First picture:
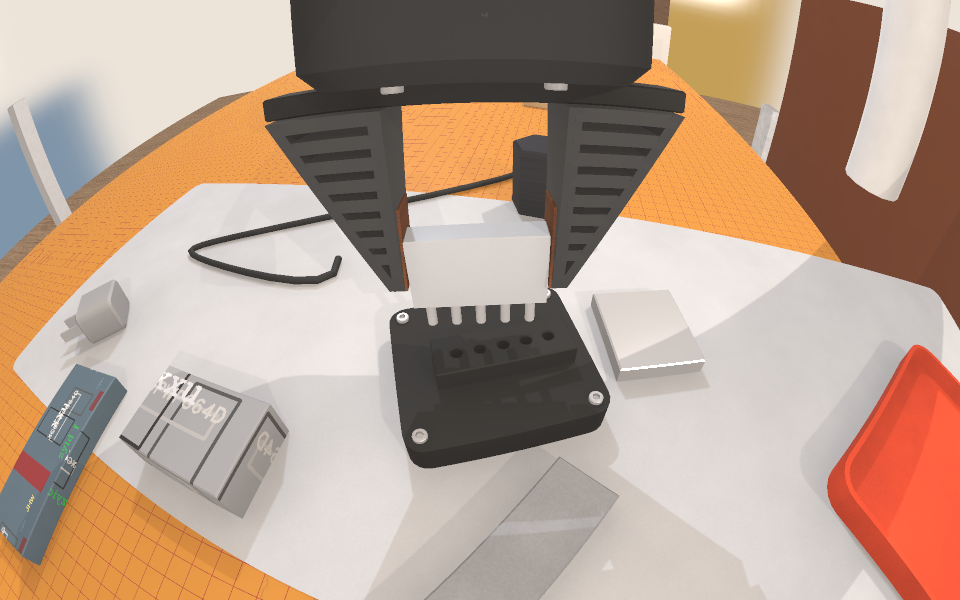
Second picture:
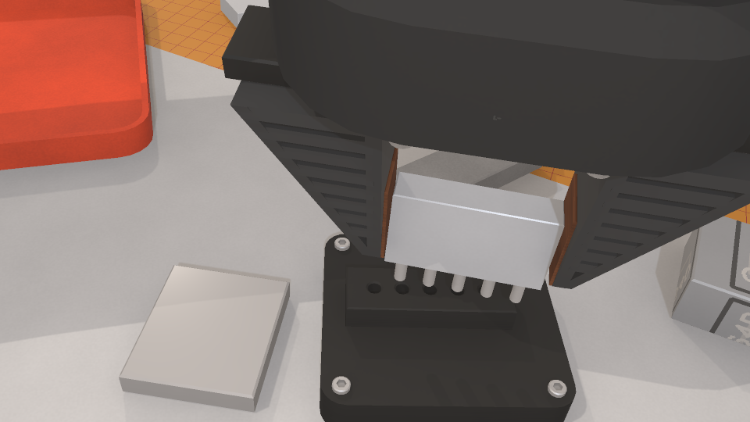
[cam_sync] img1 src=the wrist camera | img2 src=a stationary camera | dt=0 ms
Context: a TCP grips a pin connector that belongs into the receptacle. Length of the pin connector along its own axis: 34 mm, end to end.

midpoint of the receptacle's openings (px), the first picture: [503, 343]
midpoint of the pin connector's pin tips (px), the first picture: [481, 320]
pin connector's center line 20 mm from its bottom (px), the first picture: [478, 271]
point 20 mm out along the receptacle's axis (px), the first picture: [503, 299]
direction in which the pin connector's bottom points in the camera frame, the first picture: [0.04, 0.77, 0.64]
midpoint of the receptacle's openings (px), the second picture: [430, 288]
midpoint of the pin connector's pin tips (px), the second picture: [457, 287]
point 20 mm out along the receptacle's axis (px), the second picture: [439, 238]
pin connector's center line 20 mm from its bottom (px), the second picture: [469, 237]
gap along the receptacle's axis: 7.0 mm
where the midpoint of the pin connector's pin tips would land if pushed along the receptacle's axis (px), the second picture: [453, 304]
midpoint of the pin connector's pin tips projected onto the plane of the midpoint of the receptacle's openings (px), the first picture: [481, 334]
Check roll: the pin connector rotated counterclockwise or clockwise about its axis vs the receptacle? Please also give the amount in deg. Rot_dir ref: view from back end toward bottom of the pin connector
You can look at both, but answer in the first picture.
12 degrees clockwise
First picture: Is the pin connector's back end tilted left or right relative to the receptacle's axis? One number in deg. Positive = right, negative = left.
-1
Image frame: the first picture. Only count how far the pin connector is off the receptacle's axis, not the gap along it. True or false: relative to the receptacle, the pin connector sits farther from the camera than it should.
True
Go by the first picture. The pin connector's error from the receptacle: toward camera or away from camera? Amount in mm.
Away from camera, 4.2 mm.
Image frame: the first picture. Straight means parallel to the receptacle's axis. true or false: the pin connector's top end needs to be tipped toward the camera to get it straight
true
